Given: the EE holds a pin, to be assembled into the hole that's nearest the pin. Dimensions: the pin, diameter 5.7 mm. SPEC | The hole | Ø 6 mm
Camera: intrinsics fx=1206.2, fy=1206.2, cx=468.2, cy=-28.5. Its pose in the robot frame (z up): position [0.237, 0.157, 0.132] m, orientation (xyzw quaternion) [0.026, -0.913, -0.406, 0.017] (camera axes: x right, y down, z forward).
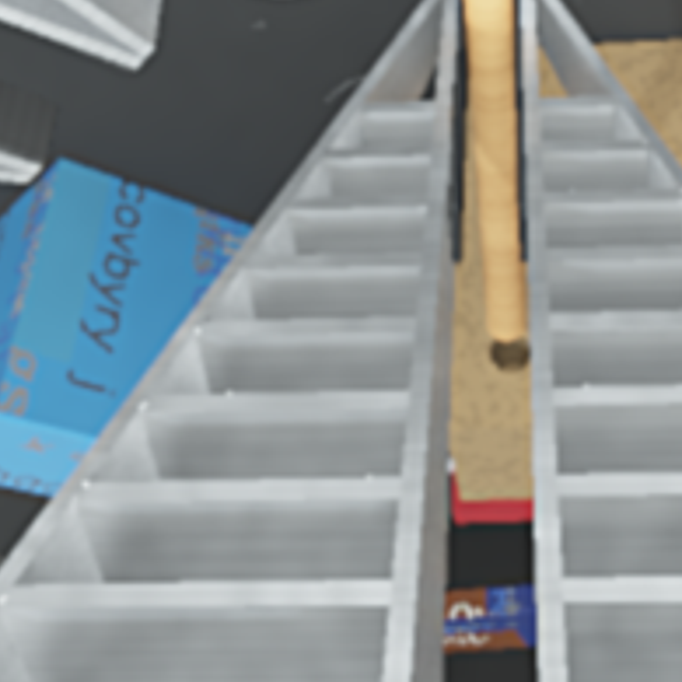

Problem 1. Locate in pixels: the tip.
(506, 324)
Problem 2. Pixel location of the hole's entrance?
(510, 350)
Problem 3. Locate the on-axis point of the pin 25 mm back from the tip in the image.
(499, 190)
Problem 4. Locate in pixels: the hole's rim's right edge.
(531, 348)
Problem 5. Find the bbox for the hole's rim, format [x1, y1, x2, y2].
[490, 330, 531, 370]
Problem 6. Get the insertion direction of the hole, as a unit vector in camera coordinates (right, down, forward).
[0.07, 0.67, 0.74]
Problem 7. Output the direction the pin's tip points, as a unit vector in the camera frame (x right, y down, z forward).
[0.06, 0.85, 0.53]
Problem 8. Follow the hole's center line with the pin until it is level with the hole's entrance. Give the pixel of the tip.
(509, 346)
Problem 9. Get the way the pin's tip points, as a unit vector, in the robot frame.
[-0.11, 0.95, 0.28]
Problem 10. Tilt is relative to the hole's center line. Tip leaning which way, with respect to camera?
Toward the camera.
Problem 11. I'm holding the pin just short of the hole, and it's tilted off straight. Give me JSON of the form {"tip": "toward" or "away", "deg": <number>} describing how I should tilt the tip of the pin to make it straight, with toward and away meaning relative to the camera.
{"tip": "away", "deg": 16}
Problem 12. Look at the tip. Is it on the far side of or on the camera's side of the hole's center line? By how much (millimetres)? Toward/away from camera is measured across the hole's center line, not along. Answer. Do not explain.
0.5 mm to the far side
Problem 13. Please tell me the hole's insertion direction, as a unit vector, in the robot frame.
[-0.13, 0.99, 0.00]
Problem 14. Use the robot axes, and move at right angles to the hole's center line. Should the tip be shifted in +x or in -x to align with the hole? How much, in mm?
0.2 mm -x
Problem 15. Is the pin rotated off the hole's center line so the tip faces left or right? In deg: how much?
2° left
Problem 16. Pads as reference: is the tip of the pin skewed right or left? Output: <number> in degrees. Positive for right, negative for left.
0
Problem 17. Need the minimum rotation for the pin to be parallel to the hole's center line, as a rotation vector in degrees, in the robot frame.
[-16, -2, 1]
